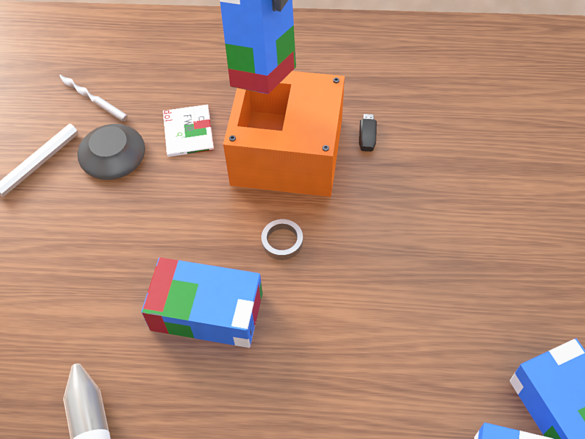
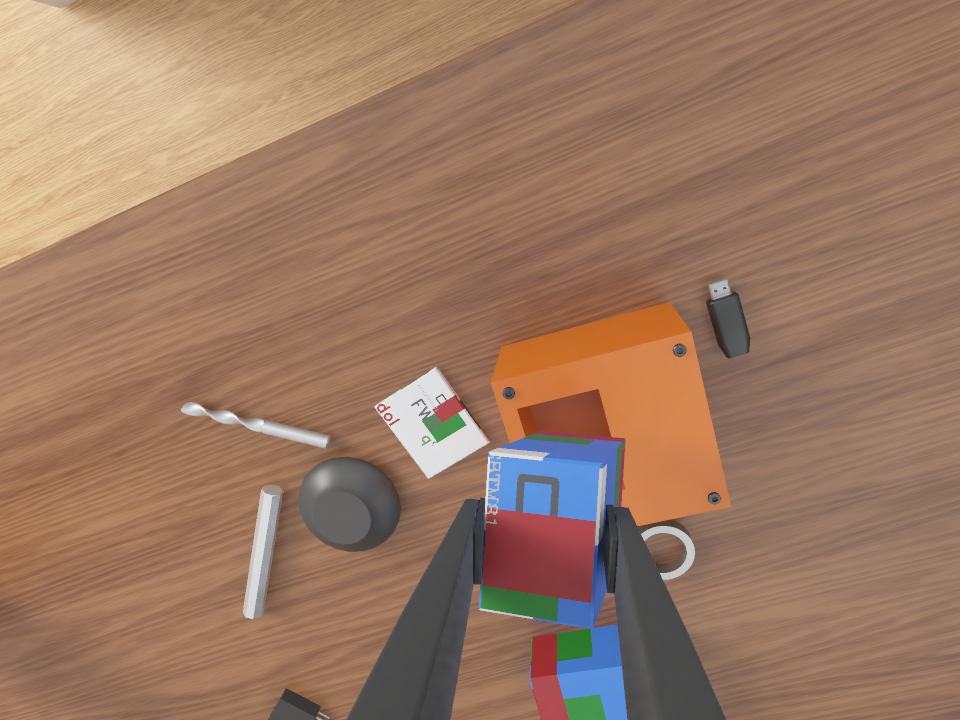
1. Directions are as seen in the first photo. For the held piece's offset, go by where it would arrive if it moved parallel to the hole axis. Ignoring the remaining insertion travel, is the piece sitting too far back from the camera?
No.
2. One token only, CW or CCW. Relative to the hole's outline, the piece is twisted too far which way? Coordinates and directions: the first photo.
CW
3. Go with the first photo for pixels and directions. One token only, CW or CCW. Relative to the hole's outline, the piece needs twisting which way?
CCW
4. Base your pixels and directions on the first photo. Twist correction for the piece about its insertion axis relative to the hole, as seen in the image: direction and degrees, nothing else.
counterclockwise 17.1°
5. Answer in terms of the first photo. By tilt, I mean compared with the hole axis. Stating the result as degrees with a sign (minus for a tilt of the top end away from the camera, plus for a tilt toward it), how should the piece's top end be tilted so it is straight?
+20.7°
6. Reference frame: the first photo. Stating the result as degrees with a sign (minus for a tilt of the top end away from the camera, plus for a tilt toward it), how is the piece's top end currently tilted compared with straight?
-20.7°
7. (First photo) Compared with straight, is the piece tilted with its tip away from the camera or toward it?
It's tilted with its tip toward the camera.
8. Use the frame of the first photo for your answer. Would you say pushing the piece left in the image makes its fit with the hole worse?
No
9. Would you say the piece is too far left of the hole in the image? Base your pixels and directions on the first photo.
No
